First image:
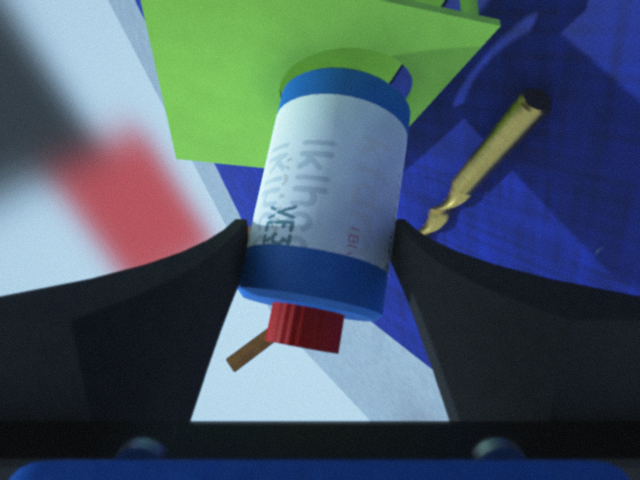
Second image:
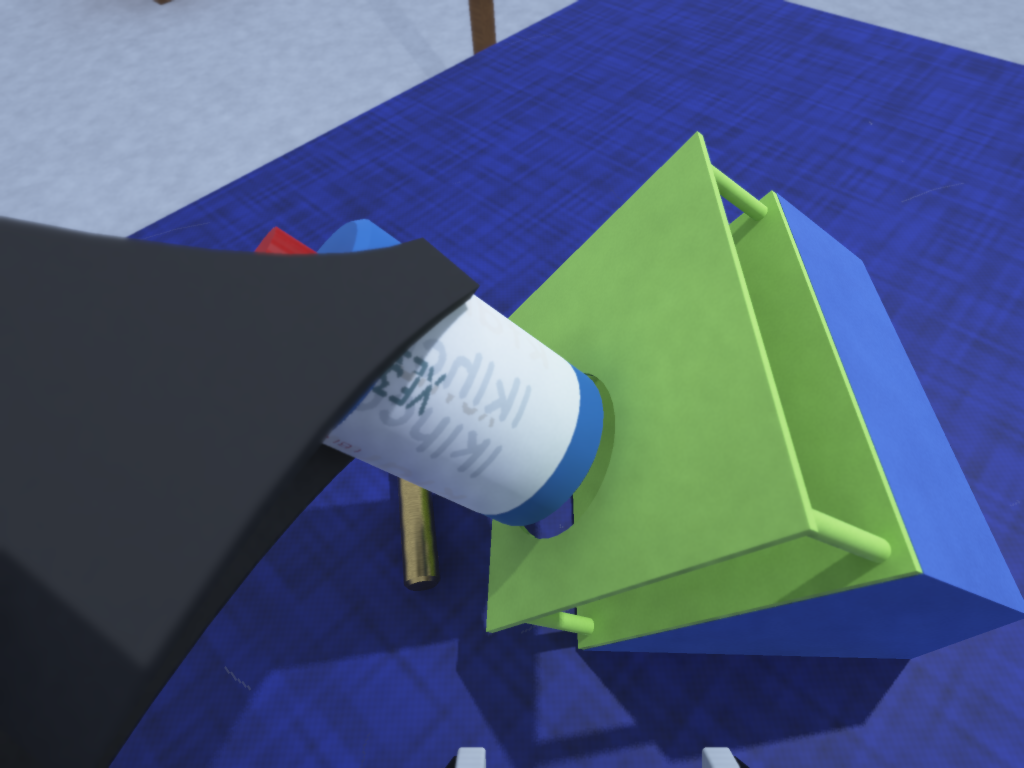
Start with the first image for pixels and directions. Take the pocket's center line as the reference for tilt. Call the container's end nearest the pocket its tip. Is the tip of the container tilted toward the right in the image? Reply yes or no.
yes

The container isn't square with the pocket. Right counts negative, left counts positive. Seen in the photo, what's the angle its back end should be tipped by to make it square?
-10°
